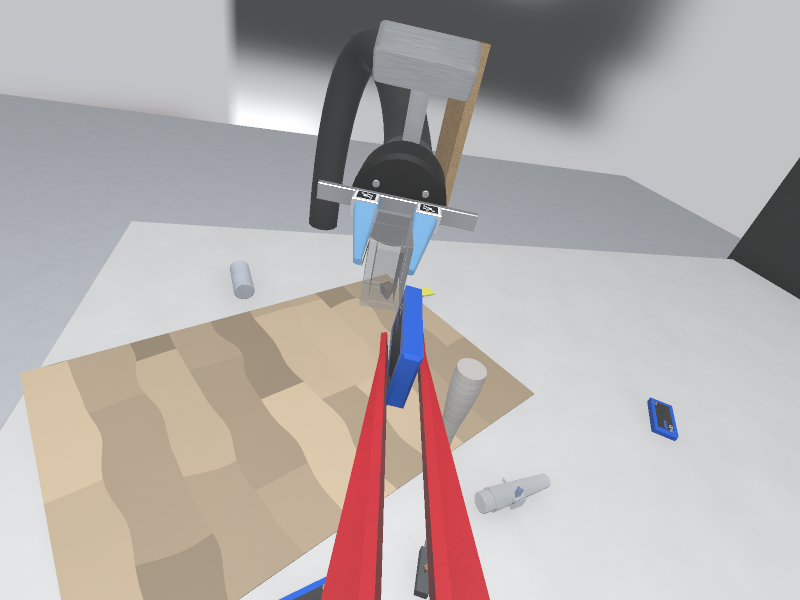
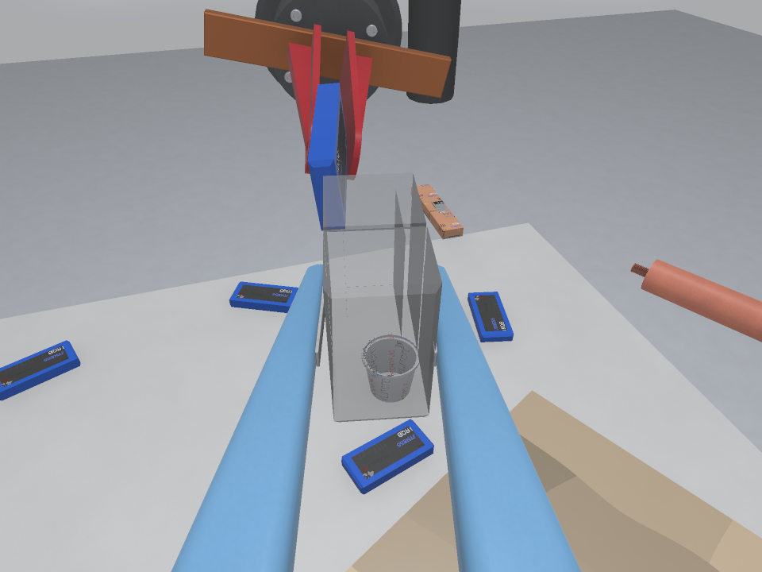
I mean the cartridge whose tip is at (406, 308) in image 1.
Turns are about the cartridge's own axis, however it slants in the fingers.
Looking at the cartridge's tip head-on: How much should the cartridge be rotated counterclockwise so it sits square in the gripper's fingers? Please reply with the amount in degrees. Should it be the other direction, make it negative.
-17
